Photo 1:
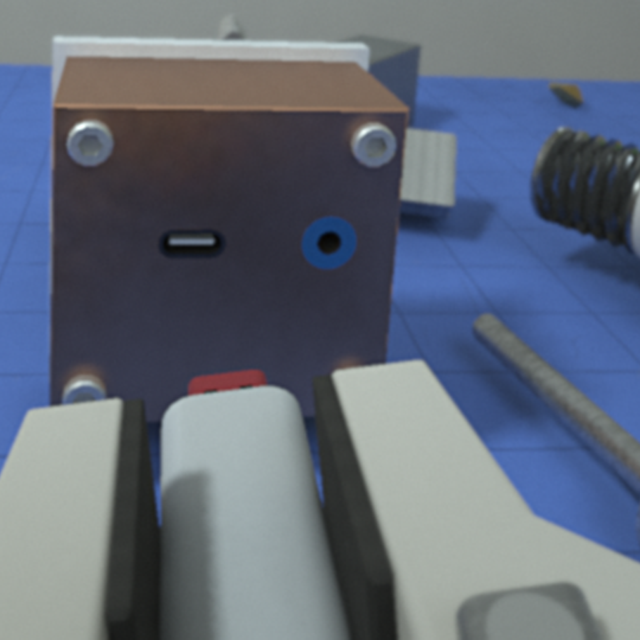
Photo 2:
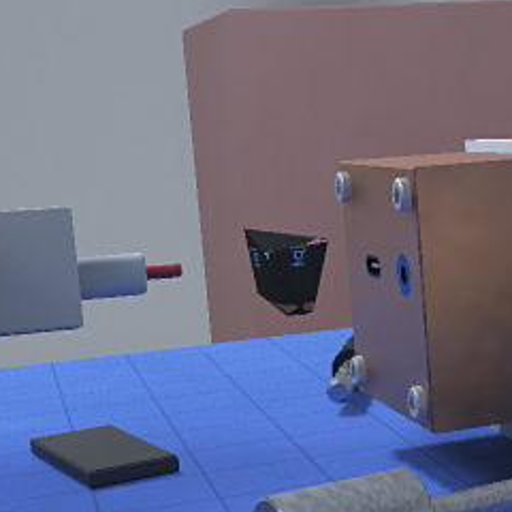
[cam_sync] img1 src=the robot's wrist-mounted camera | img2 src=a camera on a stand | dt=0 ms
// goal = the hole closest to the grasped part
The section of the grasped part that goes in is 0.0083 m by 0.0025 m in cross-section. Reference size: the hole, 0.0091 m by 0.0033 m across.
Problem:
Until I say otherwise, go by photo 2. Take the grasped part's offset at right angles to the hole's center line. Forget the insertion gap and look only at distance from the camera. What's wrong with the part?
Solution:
Too close to the camera.
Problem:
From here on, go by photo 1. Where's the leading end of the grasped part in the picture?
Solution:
(227, 382)
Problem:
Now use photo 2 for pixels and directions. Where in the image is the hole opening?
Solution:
(373, 266)
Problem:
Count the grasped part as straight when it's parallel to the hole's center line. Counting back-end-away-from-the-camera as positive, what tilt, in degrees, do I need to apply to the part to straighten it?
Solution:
-3 degrees
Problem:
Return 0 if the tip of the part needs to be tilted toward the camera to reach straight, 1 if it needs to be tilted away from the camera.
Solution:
1
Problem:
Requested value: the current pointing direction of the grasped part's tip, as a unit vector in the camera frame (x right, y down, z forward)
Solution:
[0.93, -0.10, 0.35]
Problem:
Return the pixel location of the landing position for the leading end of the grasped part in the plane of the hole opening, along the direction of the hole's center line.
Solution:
(372, 251)
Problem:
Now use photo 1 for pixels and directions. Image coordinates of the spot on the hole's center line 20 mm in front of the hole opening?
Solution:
(204, 312)
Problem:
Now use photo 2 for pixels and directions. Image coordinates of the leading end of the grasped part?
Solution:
(180, 270)
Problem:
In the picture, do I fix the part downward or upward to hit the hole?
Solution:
Fix it downward in the picture.
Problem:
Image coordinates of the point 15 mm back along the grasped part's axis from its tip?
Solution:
(102, 277)
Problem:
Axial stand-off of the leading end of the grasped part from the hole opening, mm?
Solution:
40.2 mm
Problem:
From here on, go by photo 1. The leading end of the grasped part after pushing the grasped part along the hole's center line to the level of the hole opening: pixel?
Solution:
(195, 223)
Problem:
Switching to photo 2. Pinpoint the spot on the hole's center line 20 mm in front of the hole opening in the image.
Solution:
(280, 276)
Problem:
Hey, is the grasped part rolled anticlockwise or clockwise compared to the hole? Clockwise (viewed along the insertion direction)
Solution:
Anticlockwise
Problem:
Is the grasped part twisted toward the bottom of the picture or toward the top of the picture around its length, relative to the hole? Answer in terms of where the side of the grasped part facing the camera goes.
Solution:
Up
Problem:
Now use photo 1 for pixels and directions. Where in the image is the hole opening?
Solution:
(192, 243)
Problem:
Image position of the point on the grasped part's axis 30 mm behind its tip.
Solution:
(254, 633)
